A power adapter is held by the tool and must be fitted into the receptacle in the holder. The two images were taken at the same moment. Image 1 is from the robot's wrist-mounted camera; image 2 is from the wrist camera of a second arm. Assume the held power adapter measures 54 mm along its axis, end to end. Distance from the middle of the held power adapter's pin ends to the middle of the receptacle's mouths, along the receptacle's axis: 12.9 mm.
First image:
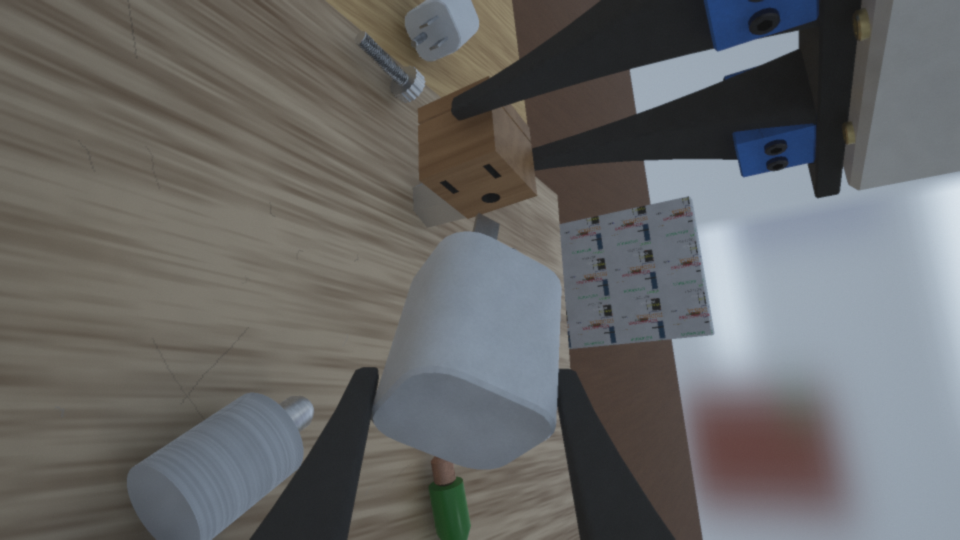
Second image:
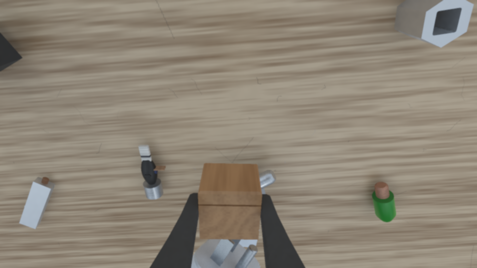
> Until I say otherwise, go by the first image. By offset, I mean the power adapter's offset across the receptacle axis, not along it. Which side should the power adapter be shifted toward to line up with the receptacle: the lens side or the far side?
the lens side
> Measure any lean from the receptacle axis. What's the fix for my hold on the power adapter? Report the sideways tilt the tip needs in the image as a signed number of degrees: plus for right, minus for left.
-10.0°
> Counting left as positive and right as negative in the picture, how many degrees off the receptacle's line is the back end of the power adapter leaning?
10.0°
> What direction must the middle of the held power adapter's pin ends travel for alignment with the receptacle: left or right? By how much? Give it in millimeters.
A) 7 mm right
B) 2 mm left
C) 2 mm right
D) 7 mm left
B
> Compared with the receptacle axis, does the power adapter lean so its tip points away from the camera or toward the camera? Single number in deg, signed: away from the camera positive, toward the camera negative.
+22.1
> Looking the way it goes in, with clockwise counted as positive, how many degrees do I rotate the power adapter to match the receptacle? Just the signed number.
+31.3
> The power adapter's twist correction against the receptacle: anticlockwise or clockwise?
The twist correction is clockwise.
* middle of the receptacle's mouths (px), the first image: (480, 188)
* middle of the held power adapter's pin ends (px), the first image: (492, 243)
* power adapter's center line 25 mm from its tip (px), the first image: (479, 314)
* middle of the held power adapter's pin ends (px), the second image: (244, 239)
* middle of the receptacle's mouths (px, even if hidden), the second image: (229, 220)
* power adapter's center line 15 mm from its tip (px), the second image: (230, 259)
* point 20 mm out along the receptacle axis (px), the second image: (228, 252)
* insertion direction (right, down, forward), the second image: [0.03, -0.91, -0.42]
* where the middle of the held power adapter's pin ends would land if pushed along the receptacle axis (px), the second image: (245, 218)
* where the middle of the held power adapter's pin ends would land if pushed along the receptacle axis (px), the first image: (489, 201)
